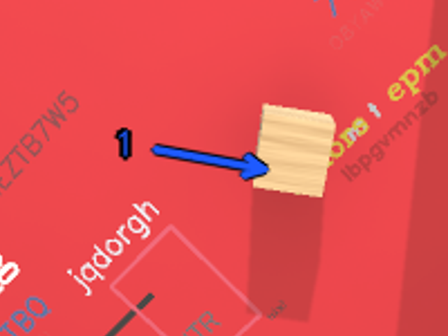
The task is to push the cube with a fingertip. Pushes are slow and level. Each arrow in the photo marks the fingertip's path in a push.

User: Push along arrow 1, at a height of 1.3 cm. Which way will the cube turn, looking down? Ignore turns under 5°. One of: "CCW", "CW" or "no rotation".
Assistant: CCW
